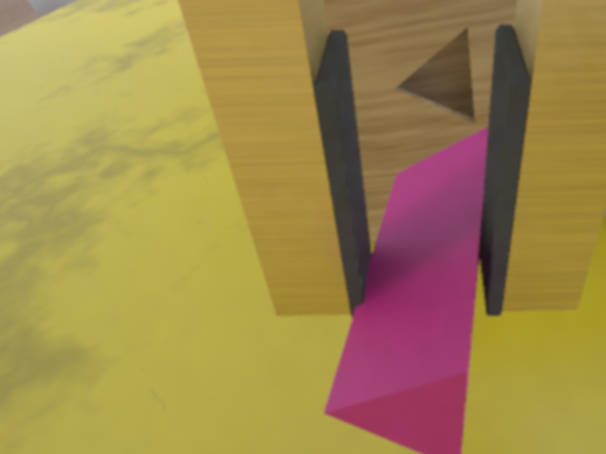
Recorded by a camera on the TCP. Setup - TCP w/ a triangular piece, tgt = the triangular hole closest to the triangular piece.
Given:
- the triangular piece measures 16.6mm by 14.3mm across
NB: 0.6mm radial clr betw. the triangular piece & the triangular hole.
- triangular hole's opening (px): (445, 81)
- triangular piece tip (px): (455, 176)
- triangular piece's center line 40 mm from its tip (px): (425, 360)
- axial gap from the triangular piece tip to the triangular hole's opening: 37 mm
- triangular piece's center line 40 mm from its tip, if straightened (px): (457, 367)
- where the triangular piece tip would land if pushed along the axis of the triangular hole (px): (454, 79)
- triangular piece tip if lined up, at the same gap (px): (443, 178)
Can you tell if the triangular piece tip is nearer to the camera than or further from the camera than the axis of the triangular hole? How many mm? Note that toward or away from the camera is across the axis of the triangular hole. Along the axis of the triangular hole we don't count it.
0 mm
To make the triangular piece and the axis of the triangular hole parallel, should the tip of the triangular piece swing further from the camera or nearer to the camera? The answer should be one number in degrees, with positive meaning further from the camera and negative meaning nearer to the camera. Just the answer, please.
-1
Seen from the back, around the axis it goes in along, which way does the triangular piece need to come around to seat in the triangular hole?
Counterclockwise
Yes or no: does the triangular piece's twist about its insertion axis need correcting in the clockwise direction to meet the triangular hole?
No
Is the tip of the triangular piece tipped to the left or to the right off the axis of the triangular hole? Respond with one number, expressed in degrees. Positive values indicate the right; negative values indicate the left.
5
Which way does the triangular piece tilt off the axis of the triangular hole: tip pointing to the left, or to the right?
right
